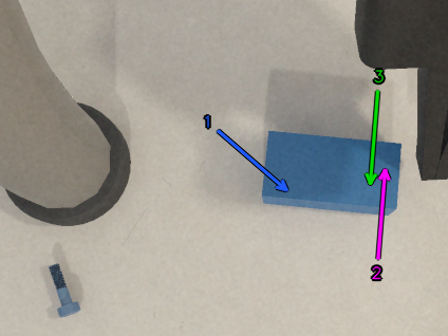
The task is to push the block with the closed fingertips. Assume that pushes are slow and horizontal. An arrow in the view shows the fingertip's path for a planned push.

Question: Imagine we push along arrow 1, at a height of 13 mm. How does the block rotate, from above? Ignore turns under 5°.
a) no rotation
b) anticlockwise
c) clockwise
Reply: b
